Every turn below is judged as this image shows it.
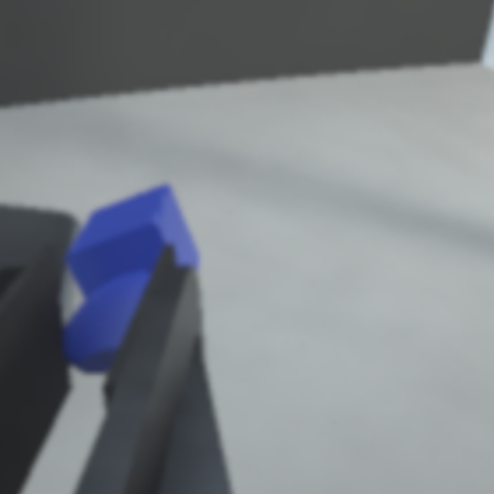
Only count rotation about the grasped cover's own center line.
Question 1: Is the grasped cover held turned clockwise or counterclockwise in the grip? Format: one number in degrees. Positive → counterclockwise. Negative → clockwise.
19
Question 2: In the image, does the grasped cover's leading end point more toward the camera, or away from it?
away
